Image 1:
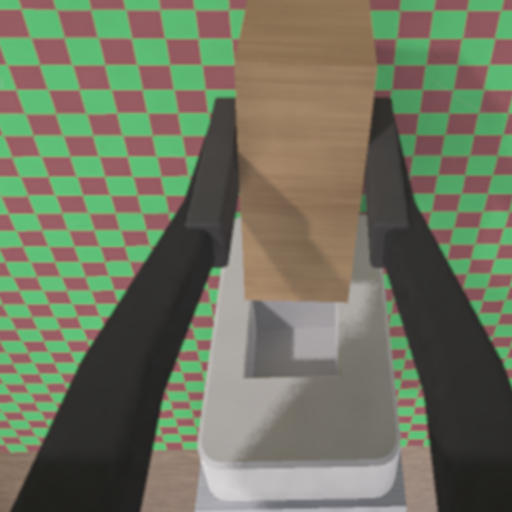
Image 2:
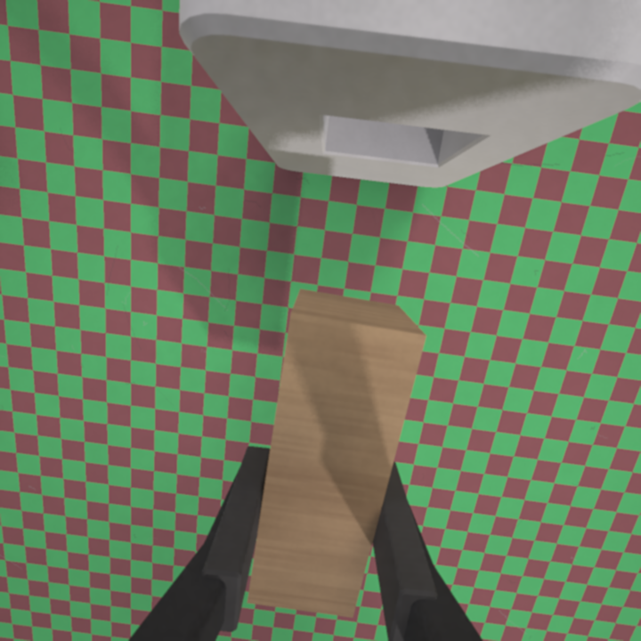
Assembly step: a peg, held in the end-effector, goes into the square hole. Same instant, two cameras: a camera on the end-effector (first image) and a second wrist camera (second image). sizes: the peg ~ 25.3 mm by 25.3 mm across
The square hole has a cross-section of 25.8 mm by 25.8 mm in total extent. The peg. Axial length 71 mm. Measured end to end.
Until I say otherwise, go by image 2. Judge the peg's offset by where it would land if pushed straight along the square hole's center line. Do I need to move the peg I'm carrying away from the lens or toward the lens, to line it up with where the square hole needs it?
I need to move it toward the lens.
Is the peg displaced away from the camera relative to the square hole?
Yes
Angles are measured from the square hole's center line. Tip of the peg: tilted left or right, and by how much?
Right by 3°
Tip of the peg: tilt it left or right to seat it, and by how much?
Left by 3°
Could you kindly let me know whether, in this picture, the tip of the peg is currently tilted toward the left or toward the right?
The tip is tilted toward the right.
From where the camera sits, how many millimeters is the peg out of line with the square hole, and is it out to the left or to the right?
3 mm, to the left
